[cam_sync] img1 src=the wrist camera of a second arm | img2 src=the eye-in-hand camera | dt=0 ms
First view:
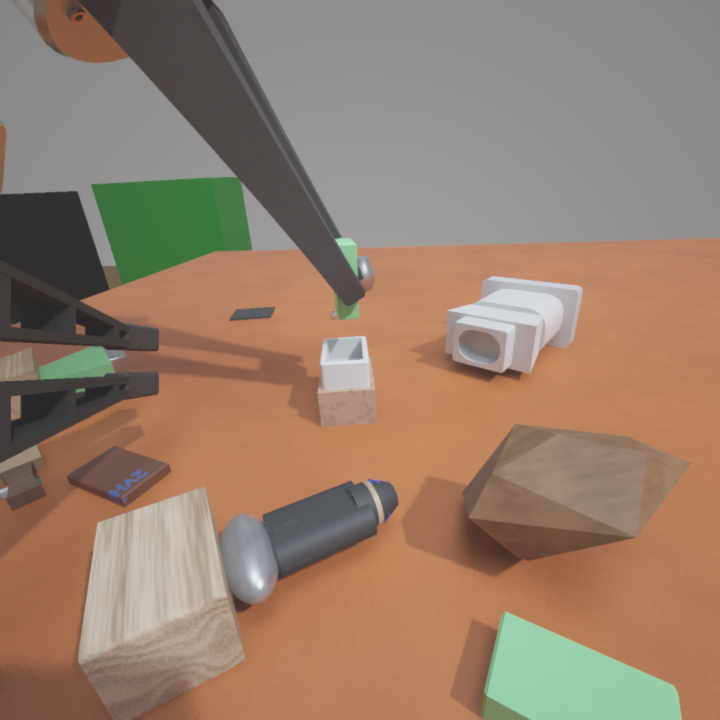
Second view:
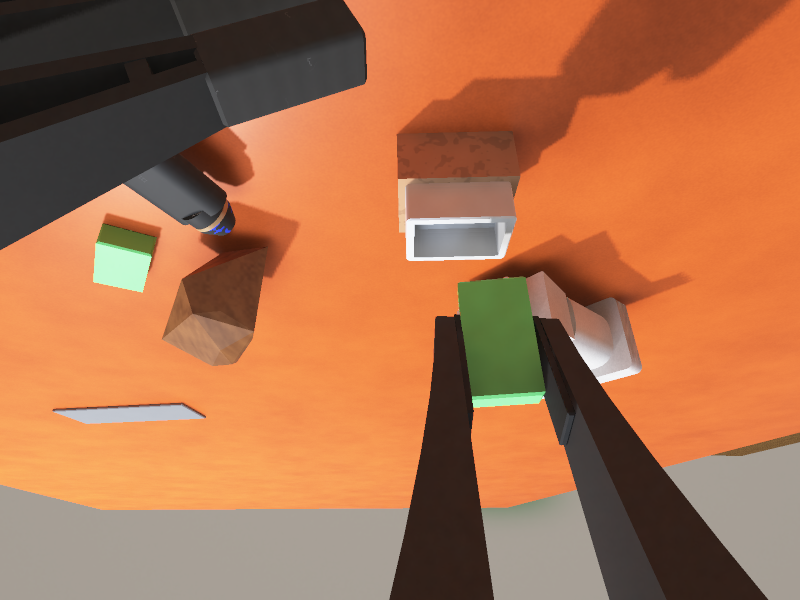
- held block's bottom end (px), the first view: [346, 314]
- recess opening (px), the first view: [344, 349]
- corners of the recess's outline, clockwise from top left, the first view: [327, 339], [361, 337], [363, 359], [325, 361]
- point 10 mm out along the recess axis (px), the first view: [342, 327]
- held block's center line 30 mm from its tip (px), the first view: [343, 243]
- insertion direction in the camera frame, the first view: [0.05, 0.91, 0.42]
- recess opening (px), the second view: [458, 240]
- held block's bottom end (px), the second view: [490, 285]
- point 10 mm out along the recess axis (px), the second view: [461, 272]
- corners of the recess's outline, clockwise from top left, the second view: [414, 224], [508, 222], [498, 255], [413, 257]
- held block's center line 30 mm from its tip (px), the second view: [505, 398]
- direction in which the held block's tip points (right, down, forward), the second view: [-0.04, -0.89, 0.45]
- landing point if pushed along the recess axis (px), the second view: [484, 244]
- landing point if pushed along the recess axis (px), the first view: [348, 342]
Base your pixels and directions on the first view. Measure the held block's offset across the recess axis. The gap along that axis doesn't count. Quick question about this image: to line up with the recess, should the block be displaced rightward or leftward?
It should be displaced leftward.
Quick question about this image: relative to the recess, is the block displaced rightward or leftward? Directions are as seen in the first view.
It's displaced rightward.
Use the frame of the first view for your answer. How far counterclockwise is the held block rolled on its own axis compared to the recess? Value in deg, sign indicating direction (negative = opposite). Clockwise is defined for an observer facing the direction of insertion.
6
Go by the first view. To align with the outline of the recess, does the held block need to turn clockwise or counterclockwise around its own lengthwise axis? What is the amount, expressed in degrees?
clockwise, 6°
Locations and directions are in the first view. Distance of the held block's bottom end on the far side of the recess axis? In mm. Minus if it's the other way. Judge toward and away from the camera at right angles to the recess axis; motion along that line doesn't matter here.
7
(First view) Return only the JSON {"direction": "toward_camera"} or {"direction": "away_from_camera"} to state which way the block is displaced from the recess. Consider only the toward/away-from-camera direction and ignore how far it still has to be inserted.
{"direction": "away_from_camera"}
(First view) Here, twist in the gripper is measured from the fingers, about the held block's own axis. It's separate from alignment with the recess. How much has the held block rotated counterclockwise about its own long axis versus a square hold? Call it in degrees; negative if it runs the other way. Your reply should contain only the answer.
6
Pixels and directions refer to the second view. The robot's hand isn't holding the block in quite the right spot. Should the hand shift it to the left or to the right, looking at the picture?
It should shift it to the left.
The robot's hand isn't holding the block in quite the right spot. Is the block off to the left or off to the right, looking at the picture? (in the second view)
It's off to the right.
